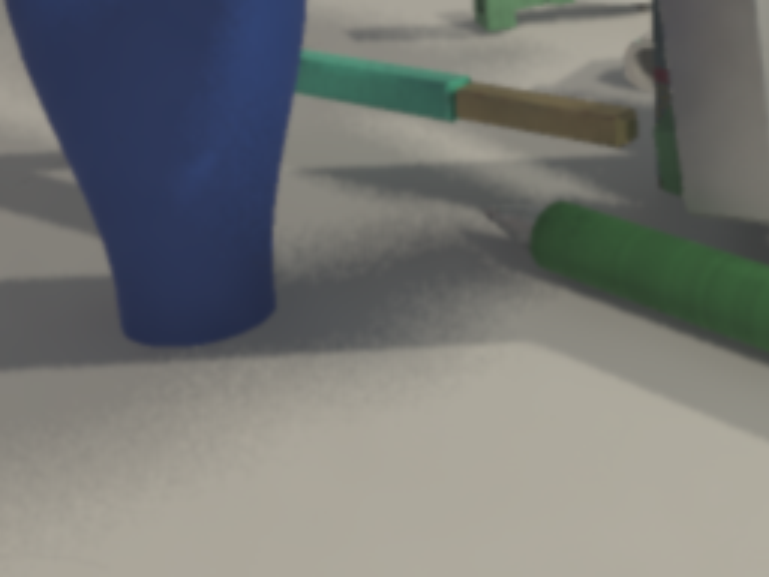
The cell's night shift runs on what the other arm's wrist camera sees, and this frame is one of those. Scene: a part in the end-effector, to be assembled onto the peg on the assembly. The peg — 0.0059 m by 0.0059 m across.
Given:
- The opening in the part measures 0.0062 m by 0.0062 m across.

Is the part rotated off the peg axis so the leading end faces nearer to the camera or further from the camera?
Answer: Nearer

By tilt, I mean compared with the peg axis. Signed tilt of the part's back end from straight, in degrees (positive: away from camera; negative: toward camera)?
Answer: +7°

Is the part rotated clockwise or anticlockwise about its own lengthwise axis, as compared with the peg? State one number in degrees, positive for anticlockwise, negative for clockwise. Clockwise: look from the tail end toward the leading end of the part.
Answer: 25

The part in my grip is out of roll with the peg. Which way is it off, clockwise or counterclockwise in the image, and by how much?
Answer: Counterclockwise, by 25°.

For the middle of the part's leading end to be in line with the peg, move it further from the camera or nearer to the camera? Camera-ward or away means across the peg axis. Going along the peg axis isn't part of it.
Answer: Nearer

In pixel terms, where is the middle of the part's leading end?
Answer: (678, 131)

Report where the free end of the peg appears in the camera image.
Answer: (632, 129)

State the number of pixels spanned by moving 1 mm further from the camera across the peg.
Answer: 3.3

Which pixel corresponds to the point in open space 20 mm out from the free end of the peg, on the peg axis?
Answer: (735, 147)

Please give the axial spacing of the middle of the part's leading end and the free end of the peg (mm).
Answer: 7.5 mm

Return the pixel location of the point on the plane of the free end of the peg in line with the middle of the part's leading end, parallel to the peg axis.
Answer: (641, 125)
